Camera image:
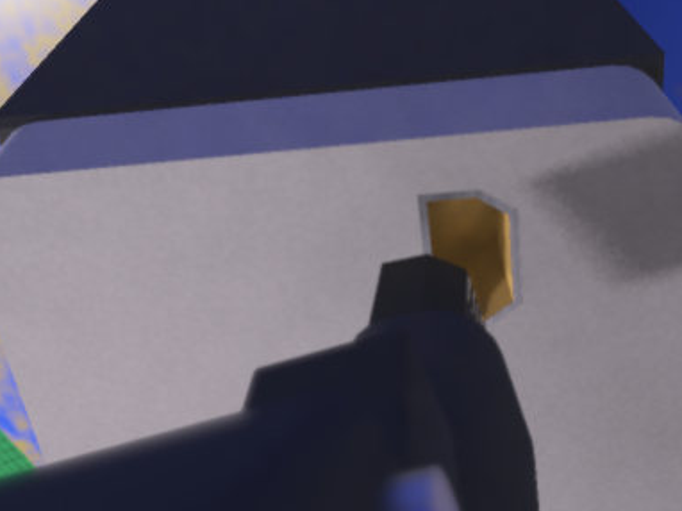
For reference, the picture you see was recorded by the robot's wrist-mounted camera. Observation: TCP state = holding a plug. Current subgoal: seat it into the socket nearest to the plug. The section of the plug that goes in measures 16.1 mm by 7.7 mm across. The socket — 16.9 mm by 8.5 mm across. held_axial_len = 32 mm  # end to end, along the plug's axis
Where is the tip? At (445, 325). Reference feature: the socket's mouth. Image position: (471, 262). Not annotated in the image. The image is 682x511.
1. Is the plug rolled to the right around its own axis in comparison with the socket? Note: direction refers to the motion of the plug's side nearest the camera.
no
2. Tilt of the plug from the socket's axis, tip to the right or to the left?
right
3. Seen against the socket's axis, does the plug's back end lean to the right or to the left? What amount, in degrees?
left, 7 degrees
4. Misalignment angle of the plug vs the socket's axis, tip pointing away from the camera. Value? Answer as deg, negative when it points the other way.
9
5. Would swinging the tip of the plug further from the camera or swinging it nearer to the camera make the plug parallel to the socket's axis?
nearer
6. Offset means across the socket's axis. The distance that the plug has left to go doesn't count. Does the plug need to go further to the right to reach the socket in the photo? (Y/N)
Y
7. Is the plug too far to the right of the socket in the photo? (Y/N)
N
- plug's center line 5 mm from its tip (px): (443, 361)
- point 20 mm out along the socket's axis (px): (505, 429)
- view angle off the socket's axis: 41 degrees
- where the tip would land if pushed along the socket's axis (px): (436, 264)
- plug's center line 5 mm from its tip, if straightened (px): (451, 368)
